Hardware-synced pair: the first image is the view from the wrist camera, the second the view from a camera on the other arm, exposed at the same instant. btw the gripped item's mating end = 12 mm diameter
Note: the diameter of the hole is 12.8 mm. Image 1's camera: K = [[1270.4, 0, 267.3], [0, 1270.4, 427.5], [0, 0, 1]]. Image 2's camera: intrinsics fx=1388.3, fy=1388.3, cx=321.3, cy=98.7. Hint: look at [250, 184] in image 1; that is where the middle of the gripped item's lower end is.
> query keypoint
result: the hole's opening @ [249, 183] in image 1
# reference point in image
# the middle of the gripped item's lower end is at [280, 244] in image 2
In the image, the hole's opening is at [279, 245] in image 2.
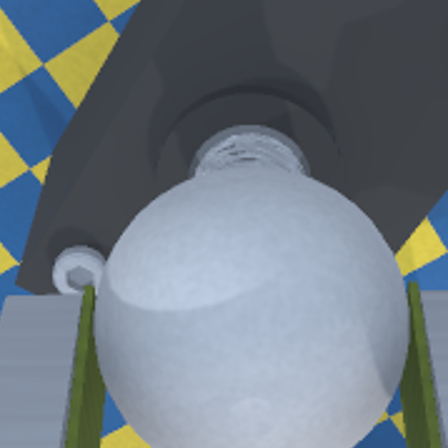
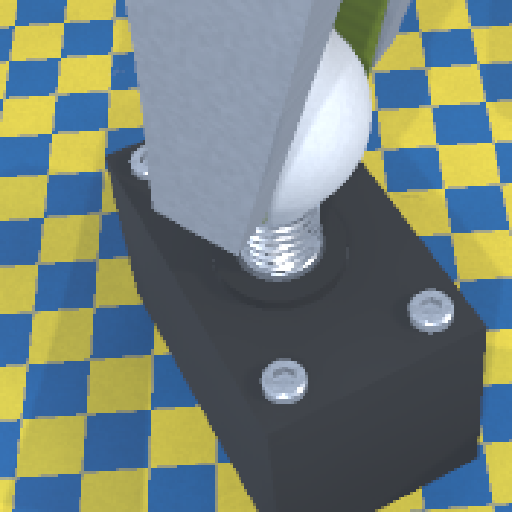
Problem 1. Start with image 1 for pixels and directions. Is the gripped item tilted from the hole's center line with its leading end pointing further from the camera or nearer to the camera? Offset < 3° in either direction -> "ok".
ok
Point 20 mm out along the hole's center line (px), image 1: [250, 279]
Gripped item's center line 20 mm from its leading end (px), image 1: [251, 282]
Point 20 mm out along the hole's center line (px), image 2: [269, 151]
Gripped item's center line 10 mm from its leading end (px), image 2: [276, 199]
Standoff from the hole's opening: 0.2 mm
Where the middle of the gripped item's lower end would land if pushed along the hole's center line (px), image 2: [280, 245]
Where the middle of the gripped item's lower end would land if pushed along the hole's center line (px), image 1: [250, 184]
